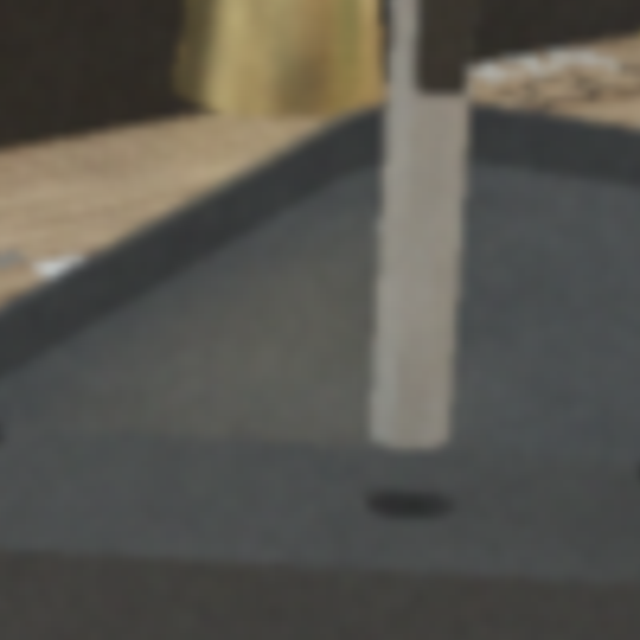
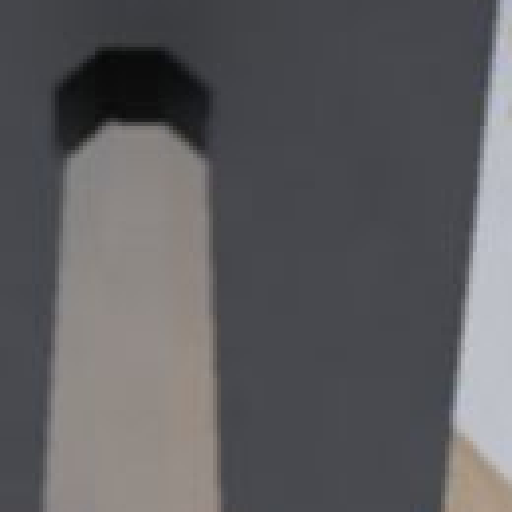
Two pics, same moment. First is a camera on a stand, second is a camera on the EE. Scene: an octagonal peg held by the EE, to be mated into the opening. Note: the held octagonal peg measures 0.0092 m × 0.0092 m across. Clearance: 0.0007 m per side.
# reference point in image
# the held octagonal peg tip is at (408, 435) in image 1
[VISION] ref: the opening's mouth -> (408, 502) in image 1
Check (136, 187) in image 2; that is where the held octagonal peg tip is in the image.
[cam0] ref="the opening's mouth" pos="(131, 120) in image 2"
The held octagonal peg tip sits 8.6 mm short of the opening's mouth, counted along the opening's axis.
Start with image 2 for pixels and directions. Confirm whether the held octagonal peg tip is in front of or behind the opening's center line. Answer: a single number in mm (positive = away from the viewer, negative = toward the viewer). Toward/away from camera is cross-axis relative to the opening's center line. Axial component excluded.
0.4
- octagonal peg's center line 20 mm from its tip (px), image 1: (418, 273)
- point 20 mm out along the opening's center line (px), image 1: (418, 342)
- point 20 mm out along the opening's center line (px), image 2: (128, 270)
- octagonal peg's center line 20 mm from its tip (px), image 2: (133, 353)
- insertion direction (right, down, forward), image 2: [0.00, -0.57, 0.82]
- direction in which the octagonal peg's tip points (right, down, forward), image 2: [0.00, -0.58, 0.82]
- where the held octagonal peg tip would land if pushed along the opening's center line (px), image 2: (137, 126)
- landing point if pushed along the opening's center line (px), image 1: (404, 503)
